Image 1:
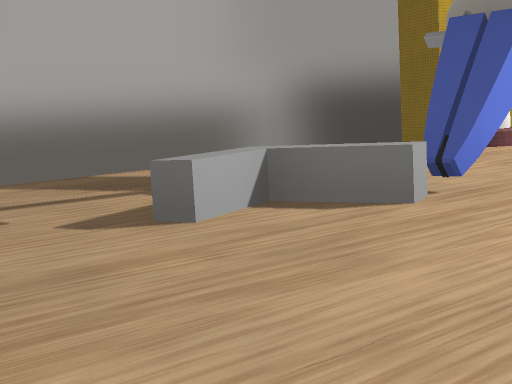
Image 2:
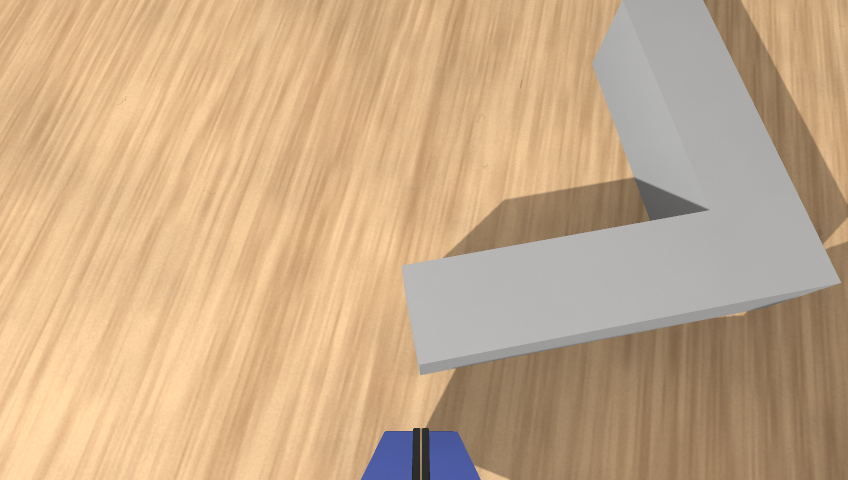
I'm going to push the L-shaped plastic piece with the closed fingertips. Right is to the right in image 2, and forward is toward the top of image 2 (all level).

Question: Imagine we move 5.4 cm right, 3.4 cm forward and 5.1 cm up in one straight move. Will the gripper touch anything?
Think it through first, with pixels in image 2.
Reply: Path of the gripper's tip: (421, 446) to (686, 277)
Height above the table: 1.4 cm to 6.5 cm
Nothing is in the way.
Answer: No.
